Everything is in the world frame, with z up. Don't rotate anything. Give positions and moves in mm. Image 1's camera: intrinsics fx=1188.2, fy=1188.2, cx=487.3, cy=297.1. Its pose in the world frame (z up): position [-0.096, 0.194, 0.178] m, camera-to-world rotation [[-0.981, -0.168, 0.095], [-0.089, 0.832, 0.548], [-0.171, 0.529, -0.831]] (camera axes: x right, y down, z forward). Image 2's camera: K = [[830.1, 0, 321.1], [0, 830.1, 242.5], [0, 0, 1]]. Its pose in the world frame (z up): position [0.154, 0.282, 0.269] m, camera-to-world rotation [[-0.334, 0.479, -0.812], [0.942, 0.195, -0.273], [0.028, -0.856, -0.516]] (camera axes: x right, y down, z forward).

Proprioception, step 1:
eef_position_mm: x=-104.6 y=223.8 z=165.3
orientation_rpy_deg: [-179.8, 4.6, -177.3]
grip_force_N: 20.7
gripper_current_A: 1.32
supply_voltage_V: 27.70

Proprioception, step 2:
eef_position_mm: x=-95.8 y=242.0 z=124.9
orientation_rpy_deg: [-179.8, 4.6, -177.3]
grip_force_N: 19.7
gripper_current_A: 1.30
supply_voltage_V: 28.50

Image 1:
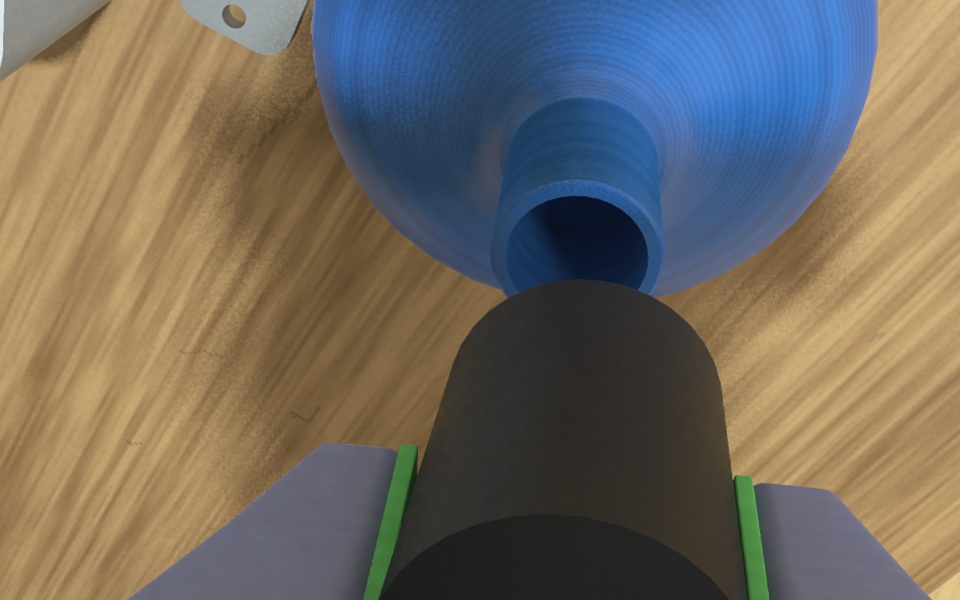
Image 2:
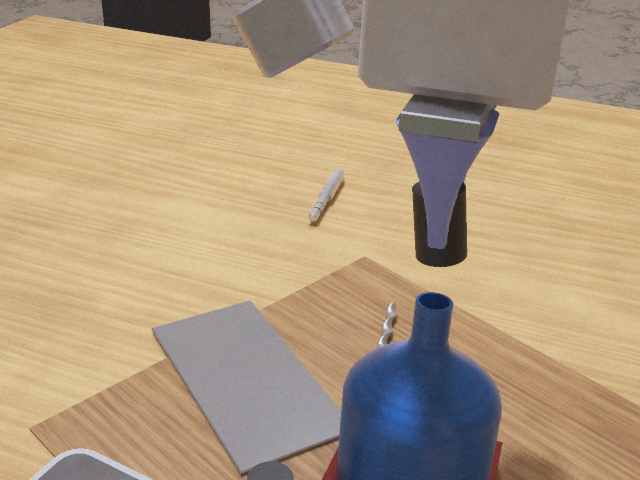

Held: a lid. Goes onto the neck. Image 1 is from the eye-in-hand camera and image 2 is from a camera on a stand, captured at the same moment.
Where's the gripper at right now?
x=-95.8 y=242.0 z=124.9
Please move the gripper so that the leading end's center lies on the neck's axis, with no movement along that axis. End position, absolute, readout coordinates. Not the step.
x=-94.8 y=241.9 z=125.0
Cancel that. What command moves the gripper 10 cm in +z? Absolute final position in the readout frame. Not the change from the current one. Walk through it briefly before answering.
Now at x=-95.8 y=242.0 z=124.9
Move by x=0.0 y=0.0 z=100.0
x: -95.8 + 0.0 = -95.8
y: 242.0 + 0.0 = 242.0
z: 124.9 + 100.0 = 224.9
Final answer: x=-95.8 y=242.0 z=224.9
